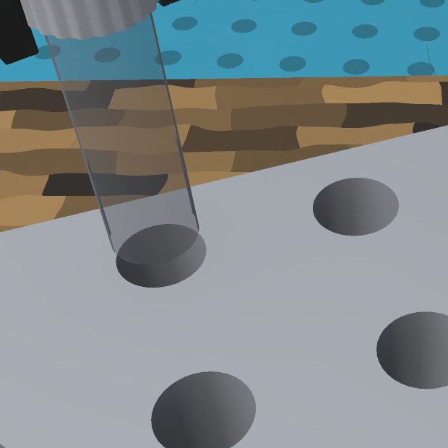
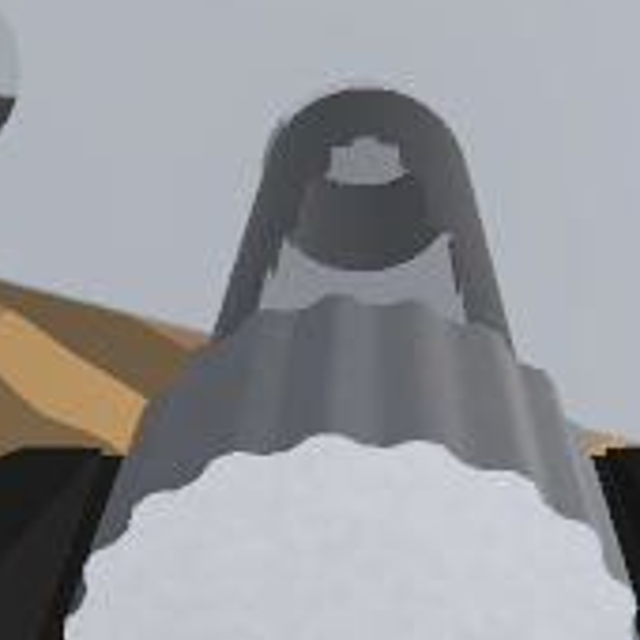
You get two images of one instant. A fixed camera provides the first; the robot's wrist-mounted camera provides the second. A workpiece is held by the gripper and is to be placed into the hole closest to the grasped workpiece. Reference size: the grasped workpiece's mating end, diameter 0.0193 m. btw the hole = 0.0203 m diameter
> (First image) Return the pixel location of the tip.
[155, 236]
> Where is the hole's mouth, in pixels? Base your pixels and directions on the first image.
[161, 254]
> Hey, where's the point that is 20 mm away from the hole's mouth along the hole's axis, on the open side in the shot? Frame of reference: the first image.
[143, 187]
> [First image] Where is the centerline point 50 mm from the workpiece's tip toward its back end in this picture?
[102, 37]
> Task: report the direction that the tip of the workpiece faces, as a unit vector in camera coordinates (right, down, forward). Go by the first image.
[0.03, 0.69, 0.72]
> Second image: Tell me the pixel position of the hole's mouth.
[361, 178]
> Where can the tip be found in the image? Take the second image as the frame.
[366, 184]
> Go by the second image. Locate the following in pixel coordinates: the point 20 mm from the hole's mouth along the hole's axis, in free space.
[358, 244]
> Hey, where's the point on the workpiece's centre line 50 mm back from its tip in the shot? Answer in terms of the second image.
[359, 445]
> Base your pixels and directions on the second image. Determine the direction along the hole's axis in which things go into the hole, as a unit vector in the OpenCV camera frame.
[0.02, -0.41, 0.91]
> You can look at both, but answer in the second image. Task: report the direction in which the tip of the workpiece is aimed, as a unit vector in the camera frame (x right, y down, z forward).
[0.02, -0.41, 0.91]
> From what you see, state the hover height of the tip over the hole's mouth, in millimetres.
7.2 mm
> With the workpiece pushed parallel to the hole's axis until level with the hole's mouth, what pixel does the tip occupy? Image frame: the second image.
[366, 164]
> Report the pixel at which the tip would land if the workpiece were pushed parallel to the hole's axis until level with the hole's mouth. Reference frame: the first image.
[161, 259]
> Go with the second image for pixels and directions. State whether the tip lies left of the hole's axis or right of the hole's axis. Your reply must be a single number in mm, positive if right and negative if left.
+0.5
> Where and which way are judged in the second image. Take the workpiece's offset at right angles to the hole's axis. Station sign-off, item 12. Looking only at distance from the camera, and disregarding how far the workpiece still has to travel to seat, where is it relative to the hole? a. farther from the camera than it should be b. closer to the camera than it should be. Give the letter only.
b
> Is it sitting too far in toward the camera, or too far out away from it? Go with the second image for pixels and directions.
Too far in toward the camera
